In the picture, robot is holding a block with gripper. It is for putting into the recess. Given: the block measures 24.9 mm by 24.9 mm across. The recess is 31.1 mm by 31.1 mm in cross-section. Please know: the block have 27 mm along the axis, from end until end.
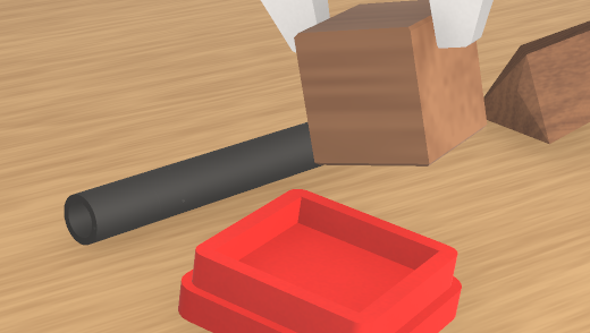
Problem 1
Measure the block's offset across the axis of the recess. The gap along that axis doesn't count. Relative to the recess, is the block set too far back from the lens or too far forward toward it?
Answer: Too far back from the lens, 22.5 mm.

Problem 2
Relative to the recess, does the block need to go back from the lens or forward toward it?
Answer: Forward toward the lens, 22.5 mm.

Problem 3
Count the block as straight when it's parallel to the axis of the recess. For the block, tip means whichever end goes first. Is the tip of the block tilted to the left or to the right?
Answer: The tip is tilted to the right.

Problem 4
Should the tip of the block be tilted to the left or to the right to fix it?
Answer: The tip should be tilted to the left.

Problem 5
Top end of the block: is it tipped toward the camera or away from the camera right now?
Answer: away

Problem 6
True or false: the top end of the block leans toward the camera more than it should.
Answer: False

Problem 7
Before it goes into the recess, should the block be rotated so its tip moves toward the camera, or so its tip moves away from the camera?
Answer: It should be rotated so its tip moves away from the camera.

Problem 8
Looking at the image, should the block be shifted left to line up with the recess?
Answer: Yes
